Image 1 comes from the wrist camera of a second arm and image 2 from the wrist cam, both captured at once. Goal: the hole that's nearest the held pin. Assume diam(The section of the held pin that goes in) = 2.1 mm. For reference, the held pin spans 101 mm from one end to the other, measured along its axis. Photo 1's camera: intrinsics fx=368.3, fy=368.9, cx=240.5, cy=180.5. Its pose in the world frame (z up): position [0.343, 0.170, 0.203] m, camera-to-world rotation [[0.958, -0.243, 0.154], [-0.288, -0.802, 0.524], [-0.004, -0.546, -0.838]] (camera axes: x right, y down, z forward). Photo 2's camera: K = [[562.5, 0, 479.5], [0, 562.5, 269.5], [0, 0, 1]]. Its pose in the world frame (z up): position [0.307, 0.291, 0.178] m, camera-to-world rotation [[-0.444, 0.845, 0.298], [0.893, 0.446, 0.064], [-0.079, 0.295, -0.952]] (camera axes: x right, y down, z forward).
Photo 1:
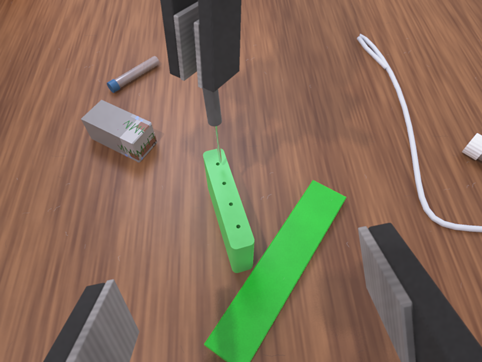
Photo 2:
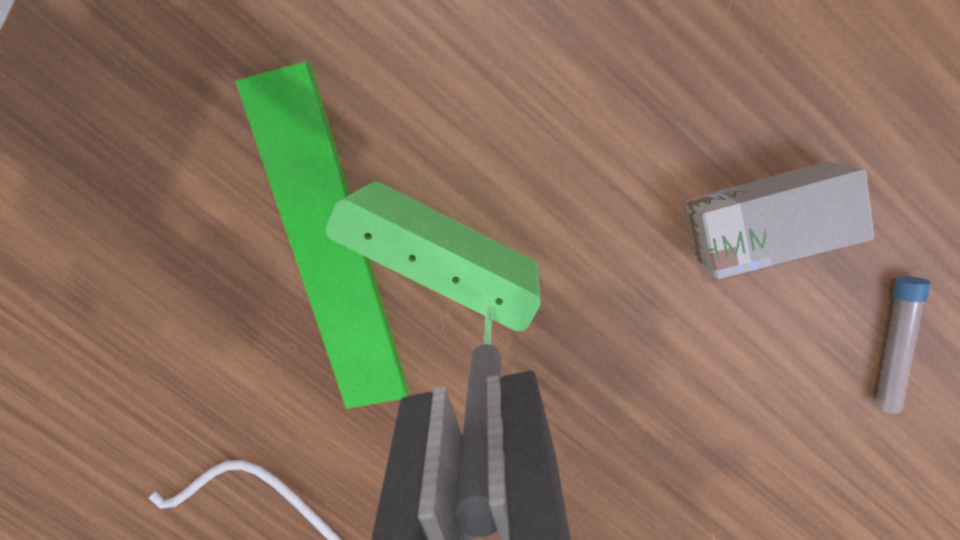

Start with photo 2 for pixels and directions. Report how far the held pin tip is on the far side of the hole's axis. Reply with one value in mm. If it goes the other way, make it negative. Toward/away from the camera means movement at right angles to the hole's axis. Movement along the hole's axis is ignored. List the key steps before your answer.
Photo 2: tip at [488, 305], hole at [499, 301]
Photo 1: tip at [220, 163], hole at [217, 163]
Let g be the gap along the axis, d the offset away from photo 2's camera, and s the offset to the right in photo 2
s ≈ -3.2 mm
In photo 2 it looks 1.7 mm out along the axis: 0.35 g + 0.94 d + 0.02 s = 1.7
In photo 1 it looks 0.1 mm out along the axis: 0.59 g + 0.39 d + 0.71 s = 0.1
Solving: g = 3.7 mm, d = 0.5 mm
=> 0.5
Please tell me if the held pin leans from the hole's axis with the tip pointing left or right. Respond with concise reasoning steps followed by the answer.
Tip at [488, 305]
50 mm back along its center line: [485, 376]
If it were straight, that would be at [475, 377]
The difference has a component of 9.3 px right
At about 4.06 px/mm, that's 9.3 / 4.06 = 2.3 mm
Its back end leans asin(2.3 / 50) = 3° that way, so its tip points left
=> Left
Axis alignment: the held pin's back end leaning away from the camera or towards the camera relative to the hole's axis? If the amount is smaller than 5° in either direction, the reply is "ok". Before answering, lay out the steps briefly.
If it were straight, the held pin would be seen about 21° from end-on
It's seen about 20° from end-on
Its back end leans 21 - 20 = 1° towards the camera, so its tip points away from the camera
=> ok
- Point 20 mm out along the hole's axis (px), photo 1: [216, 145]
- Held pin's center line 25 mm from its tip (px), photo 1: [217, 138]
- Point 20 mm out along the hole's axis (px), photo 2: [495, 324]
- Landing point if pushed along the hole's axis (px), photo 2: [489, 301]
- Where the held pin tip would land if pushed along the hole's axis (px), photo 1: [221, 166]
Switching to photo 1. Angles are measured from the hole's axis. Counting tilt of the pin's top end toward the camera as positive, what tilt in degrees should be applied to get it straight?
2°
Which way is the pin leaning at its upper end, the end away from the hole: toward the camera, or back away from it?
Back away from it
